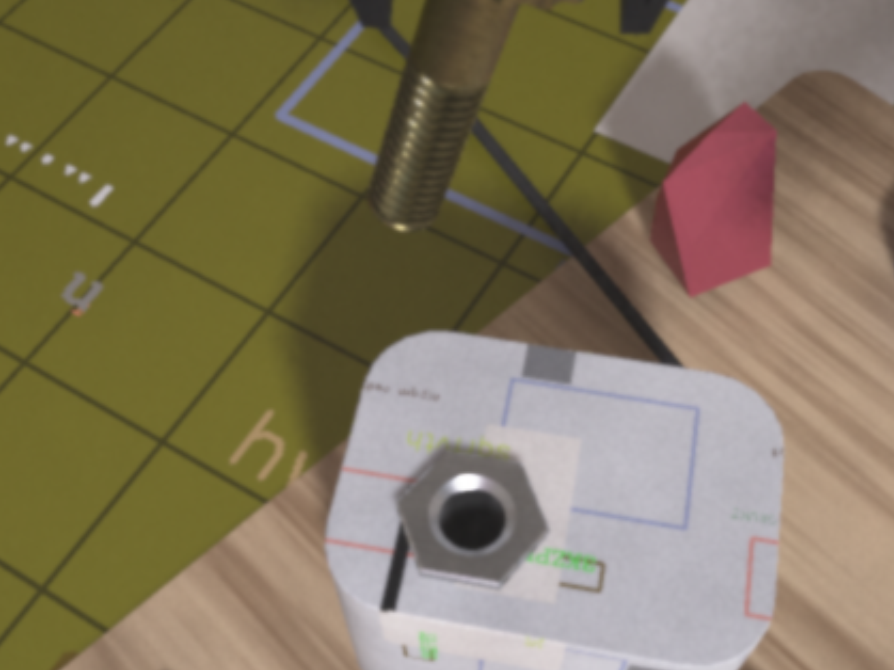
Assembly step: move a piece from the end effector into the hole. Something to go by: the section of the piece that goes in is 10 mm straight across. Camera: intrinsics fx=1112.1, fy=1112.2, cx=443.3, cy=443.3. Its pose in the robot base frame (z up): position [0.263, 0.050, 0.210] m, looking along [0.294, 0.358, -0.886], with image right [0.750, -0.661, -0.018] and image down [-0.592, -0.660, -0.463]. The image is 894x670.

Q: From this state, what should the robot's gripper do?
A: Tilt the piece's tail end 16 degrees to the left, pivoting on its bottom. Shift the piece 8.1 mm to the right and 26.1 mm nearer to the camera. Then push it straight in.
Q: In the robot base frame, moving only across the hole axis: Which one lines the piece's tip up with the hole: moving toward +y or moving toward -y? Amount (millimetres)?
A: 25.4 mm -y
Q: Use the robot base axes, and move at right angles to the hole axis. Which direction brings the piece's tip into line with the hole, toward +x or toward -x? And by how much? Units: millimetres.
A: 10.3 mm -x
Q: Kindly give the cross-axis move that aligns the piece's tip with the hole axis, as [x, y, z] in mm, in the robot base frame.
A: [-10.3, -25.4, 0.0]
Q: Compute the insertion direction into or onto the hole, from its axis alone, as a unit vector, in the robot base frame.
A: [0.00, 0.00, -1.00]
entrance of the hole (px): (472, 514)
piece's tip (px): (402, 203)
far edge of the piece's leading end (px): (401, 176)
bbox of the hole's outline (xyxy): [438, 484, 506, 546]
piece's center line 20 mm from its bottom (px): (442, 88)
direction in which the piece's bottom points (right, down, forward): [-0.26, 0.48, 0.84]
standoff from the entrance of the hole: 41.8 mm
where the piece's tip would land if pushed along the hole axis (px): (415, 370)
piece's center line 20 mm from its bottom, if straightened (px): (393, 89)
